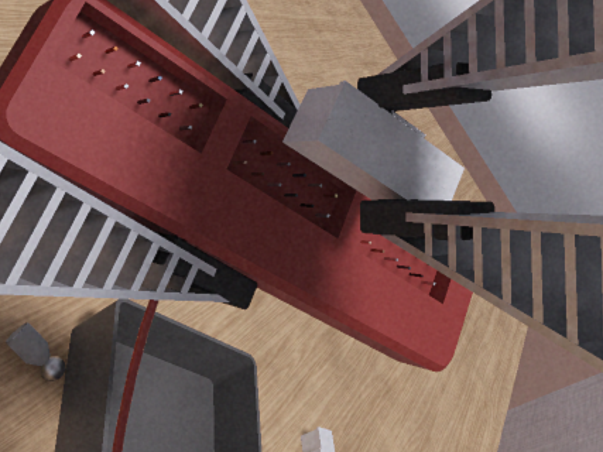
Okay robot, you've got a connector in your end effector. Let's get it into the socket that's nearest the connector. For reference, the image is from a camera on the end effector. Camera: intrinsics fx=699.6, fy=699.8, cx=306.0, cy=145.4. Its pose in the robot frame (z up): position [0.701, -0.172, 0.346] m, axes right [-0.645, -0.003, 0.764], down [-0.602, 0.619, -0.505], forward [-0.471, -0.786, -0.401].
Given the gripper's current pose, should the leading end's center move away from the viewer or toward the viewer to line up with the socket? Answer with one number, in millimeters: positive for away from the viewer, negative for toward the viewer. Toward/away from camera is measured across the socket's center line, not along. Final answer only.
-7.6
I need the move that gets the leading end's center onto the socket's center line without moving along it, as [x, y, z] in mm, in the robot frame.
[2.5, 7.5, -5.5]
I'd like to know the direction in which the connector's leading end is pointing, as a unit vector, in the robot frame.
[-0.06, -0.66, -0.75]
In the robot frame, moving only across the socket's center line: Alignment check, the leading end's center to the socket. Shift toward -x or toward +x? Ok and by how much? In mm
2.5 mm +x
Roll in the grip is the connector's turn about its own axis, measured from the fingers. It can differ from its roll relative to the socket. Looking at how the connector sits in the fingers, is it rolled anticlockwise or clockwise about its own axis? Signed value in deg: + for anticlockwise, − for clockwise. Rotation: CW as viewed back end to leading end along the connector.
-29
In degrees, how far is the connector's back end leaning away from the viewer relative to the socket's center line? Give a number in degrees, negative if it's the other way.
-6
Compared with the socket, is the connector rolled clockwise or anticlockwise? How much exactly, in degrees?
0 deg
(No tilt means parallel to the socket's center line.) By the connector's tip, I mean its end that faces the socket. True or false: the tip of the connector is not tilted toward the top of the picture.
False
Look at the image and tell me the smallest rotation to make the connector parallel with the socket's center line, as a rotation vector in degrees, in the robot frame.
[5, -3, 2]
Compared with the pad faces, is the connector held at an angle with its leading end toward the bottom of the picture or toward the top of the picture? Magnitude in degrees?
2 deg up
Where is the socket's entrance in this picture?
(296, 179)
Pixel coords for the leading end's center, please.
(353, 155)
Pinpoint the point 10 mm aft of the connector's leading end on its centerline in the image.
(378, 155)
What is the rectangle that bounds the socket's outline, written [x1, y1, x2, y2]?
[226, 115, 357, 238]
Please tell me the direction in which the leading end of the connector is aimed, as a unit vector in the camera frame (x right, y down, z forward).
[-0.53, 0.01, 0.85]
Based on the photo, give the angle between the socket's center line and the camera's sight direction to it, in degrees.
37
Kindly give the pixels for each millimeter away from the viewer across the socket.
3.1
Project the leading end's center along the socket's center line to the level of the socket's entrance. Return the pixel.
(318, 156)
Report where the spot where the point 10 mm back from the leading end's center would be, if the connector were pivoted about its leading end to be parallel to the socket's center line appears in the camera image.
(381, 153)
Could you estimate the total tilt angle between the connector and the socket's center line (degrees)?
6
